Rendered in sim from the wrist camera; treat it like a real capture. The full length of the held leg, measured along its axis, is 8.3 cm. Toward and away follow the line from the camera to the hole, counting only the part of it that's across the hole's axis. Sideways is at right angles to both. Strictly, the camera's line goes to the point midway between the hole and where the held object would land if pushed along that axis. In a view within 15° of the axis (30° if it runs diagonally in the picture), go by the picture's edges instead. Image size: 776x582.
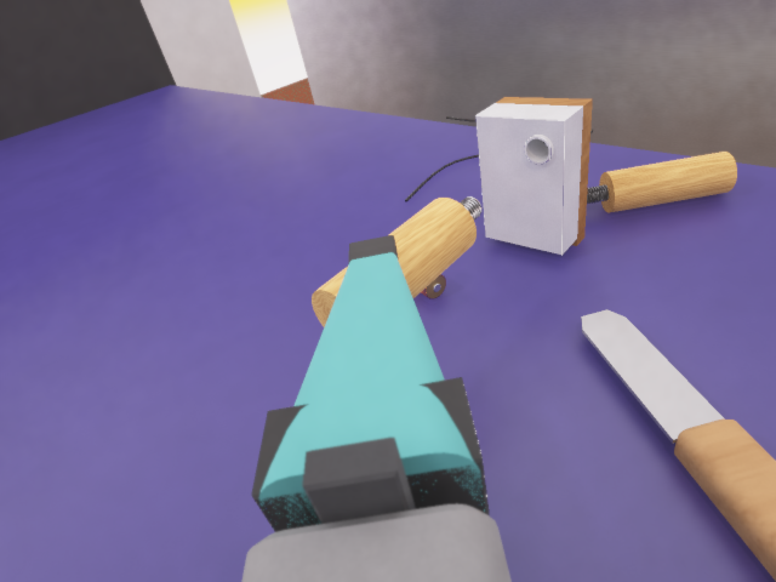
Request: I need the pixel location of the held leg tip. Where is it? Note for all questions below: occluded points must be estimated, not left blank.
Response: x=472, y=206

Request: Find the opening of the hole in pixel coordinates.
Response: x=537, y=150

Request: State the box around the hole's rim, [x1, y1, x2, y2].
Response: [526, 139, 548, 162]

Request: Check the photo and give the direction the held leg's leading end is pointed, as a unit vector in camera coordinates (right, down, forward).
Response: [0.64, -0.55, 0.54]

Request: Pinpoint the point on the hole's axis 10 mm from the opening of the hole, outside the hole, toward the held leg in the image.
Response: x=527, y=159

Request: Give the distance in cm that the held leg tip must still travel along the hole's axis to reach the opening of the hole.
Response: 5.37 cm

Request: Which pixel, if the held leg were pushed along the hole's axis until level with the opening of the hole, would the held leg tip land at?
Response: x=533, y=157

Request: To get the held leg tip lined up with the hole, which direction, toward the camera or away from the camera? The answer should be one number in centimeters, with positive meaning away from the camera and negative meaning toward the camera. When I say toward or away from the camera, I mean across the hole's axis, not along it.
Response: -0.38

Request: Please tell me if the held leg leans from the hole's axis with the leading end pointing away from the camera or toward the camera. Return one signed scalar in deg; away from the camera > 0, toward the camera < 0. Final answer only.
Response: 0.5

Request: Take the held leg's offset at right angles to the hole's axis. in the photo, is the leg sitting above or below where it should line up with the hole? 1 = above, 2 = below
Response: 2

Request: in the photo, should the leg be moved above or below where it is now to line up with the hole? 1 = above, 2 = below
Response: 1
